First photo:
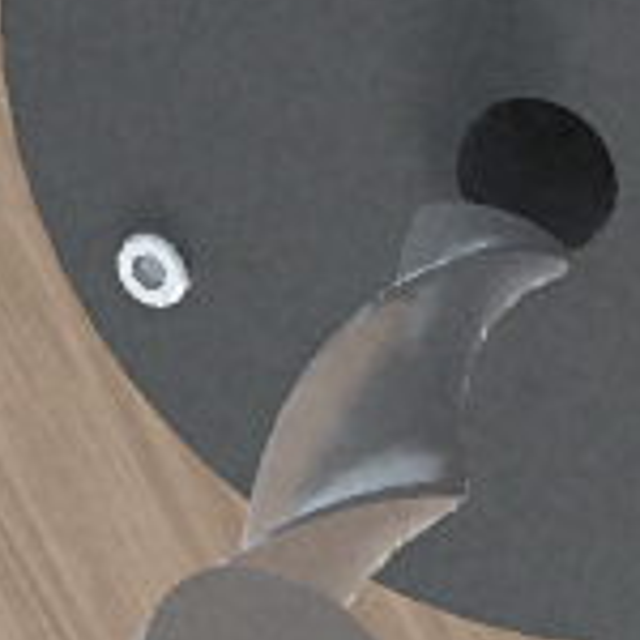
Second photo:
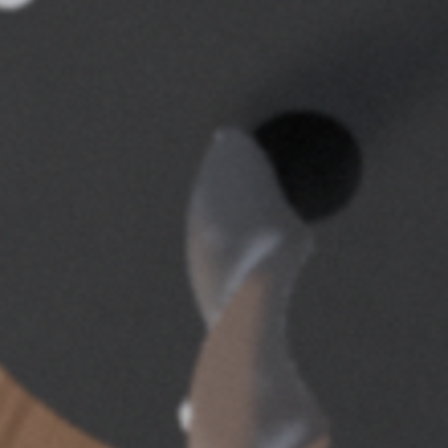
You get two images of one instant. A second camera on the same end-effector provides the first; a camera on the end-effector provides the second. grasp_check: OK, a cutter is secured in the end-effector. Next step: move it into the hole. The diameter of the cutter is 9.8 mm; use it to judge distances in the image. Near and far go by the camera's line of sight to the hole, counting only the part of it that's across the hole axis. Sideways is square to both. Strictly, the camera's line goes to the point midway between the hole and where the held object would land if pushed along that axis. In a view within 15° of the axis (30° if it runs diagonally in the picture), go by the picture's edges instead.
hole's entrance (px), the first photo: [535, 176]
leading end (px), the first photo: [490, 241]
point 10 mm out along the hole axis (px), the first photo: [479, 246]
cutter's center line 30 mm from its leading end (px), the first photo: [332, 528]
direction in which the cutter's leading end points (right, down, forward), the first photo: [0.29, -0.28, 0.91]
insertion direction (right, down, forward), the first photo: [0.38, -0.28, 0.88]
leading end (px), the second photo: [247, 178]
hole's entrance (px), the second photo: [301, 167]
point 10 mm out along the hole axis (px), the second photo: [300, 222]
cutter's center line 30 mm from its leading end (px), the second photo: [258, 395]
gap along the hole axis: 0.002 m
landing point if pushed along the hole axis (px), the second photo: [247, 169]
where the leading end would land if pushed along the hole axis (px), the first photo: [500, 229]
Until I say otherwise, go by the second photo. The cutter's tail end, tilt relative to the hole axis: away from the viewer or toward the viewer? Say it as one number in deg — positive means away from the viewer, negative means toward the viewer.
4.6
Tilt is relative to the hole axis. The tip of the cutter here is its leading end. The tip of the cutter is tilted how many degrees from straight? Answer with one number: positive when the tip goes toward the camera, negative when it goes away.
+4.6°
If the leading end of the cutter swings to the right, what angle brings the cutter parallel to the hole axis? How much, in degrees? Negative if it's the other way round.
3.1
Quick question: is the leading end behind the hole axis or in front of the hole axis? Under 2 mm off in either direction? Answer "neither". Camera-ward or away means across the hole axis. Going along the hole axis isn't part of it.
neither
